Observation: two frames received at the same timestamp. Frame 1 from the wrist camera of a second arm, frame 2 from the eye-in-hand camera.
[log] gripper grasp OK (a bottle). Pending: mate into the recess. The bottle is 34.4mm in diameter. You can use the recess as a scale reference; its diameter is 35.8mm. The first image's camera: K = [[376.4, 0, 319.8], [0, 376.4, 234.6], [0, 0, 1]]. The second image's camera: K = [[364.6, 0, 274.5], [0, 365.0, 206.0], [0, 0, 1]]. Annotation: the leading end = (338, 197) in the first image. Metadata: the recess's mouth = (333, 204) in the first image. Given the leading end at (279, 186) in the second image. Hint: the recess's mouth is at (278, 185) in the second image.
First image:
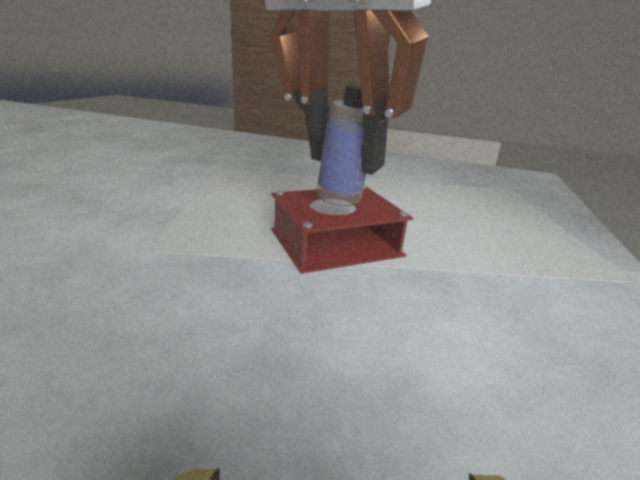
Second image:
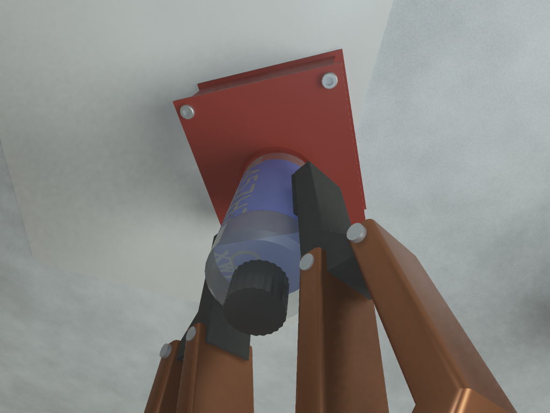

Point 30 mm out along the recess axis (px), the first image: (336, 166)
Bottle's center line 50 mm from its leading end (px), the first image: (350, 132)
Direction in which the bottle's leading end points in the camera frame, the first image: [-0.15, 0.86, 0.49]
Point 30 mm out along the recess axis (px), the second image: (266, 220)
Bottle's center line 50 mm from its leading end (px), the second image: (267, 248)
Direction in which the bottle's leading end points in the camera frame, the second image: [0.09, -0.47, 0.88]
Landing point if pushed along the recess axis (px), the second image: (281, 180)
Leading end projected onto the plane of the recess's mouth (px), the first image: (337, 205)
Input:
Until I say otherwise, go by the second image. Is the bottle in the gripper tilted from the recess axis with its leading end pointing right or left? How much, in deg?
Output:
Left, 3 degrees
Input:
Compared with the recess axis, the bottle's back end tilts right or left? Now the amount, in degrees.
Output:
Right, 3 degrees
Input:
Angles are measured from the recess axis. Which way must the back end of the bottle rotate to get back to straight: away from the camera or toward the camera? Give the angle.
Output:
Away from the camera, 5°
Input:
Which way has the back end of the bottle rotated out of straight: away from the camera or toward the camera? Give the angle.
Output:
Toward the camera, 5°
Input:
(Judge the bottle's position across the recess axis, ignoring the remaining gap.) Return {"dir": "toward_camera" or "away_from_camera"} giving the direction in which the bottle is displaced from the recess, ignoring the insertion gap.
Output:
{"dir": "toward_camera"}
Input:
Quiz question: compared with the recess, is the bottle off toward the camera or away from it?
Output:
Toward it
